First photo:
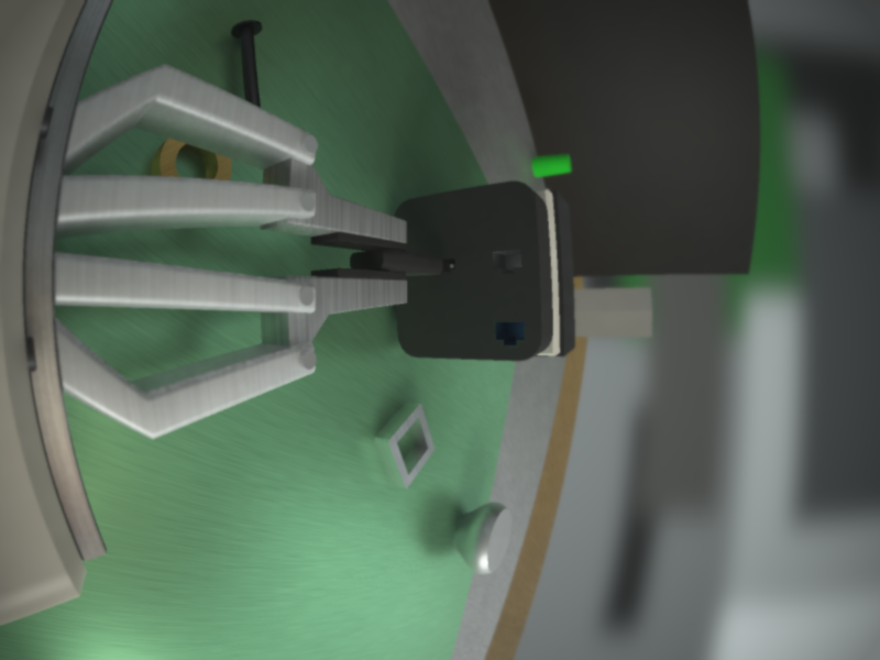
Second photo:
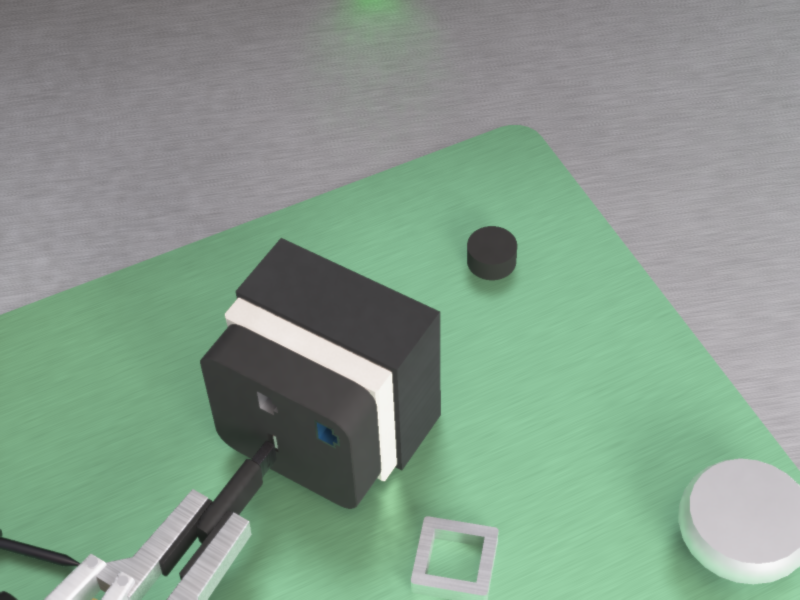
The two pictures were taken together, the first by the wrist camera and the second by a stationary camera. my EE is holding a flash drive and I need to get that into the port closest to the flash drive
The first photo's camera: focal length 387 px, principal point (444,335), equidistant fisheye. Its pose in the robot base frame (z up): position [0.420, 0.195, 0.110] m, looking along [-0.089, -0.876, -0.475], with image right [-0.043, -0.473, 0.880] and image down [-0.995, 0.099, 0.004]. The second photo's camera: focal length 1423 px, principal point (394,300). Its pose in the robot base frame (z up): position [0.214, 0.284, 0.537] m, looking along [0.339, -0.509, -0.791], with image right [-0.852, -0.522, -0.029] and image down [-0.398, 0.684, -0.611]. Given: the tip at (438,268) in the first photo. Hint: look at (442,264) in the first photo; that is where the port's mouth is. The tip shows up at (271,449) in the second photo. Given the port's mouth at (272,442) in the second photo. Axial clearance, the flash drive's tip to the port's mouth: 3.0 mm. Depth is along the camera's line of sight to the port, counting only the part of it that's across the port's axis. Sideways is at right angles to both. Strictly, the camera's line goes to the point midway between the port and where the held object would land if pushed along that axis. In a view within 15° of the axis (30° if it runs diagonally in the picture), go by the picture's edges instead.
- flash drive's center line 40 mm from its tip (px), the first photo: (381,261)
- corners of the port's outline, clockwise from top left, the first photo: (429,260), (454,258), (455,269), (430,271)
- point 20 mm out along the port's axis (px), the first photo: (417,261)
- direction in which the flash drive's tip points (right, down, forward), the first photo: [0.47, -0.10, 0.88]
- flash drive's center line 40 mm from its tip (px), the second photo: (215,522)
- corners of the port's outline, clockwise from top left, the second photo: (266,432), (275,437), (278,452), (269,447)
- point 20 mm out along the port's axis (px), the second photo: (245,478)
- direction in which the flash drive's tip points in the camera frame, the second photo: [0.53, -0.68, 0.51]
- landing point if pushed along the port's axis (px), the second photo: (275,444)
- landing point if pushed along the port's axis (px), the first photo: (441,268)
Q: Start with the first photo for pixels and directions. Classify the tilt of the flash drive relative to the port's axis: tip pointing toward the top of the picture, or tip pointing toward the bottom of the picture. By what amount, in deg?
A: 0°
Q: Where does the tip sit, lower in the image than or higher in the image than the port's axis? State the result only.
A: lower
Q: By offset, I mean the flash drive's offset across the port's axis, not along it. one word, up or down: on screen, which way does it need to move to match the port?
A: up
